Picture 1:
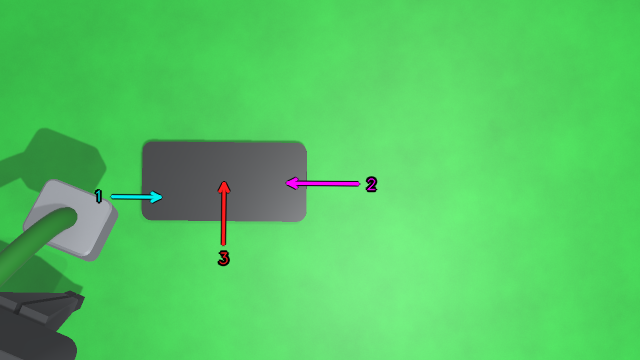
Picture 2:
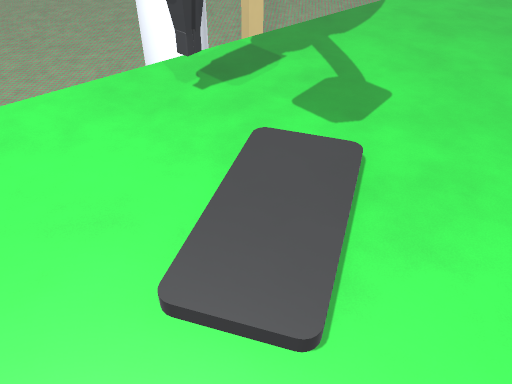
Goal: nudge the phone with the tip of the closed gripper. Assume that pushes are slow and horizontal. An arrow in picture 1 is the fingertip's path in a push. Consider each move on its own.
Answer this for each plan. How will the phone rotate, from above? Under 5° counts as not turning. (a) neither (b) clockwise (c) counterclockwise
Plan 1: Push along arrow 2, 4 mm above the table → a
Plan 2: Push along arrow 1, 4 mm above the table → a
